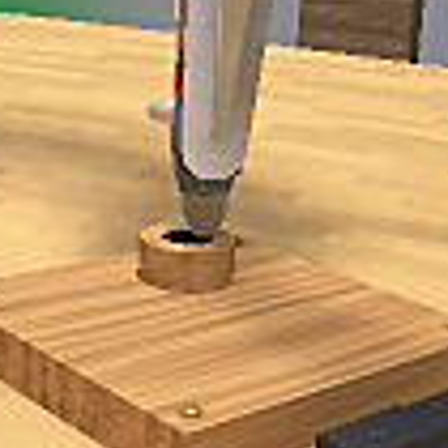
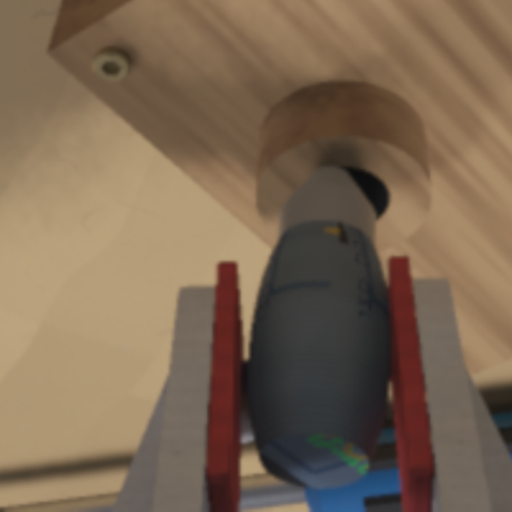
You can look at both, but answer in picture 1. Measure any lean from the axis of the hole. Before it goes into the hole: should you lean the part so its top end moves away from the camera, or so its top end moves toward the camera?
toward
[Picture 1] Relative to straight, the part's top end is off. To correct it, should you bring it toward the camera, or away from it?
toward
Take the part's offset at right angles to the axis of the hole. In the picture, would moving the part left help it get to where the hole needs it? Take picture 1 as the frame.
Yes
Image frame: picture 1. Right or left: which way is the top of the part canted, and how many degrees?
Left, 4 degrees
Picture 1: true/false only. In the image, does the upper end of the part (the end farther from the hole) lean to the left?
true
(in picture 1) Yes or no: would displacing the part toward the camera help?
Yes
